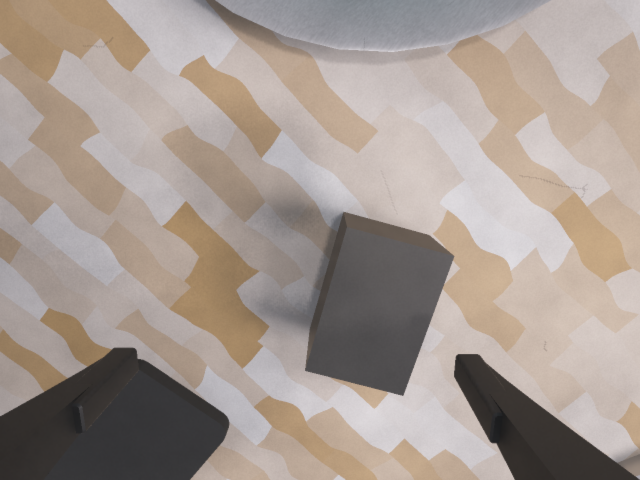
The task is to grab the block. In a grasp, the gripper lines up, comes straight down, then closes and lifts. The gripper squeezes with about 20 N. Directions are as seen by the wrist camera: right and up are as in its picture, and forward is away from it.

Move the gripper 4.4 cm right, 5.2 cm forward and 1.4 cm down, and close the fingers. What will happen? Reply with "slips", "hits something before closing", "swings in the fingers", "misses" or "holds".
holds

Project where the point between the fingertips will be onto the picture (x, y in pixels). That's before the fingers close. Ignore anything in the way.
[399, 356]

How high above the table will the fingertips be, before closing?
3.5 cm

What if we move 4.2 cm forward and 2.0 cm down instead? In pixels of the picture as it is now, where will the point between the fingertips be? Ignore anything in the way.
[301, 378]

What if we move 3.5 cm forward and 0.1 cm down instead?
[300, 336]

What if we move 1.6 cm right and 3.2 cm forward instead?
[339, 336]

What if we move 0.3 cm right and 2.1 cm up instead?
[304, 296]

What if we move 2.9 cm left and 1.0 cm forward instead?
[210, 353]

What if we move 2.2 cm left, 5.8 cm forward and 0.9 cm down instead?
[255, 341]

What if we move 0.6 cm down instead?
[294, 381]
